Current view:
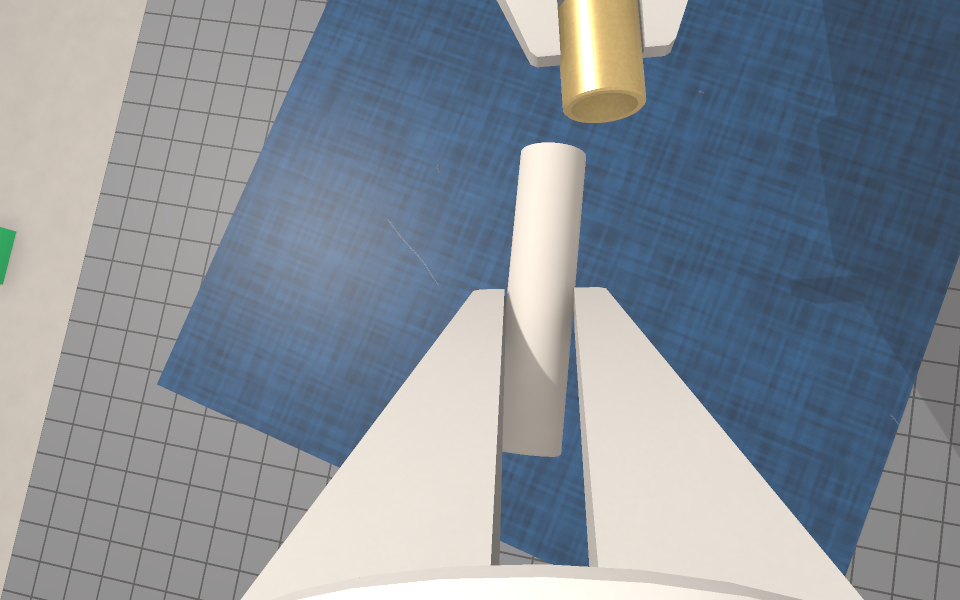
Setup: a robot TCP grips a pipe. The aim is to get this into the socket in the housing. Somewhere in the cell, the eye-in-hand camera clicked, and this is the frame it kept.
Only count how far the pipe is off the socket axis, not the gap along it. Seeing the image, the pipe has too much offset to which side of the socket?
The left
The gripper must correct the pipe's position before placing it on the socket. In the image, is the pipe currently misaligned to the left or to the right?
To the left
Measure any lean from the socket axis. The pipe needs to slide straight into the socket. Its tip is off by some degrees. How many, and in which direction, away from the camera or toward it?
2 degrees, away from the camera.
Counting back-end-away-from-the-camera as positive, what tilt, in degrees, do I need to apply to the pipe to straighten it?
2 degrees
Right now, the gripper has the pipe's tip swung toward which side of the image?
Right
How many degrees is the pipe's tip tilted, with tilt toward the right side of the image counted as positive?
9°
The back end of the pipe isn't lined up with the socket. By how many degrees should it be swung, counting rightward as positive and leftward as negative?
+9°
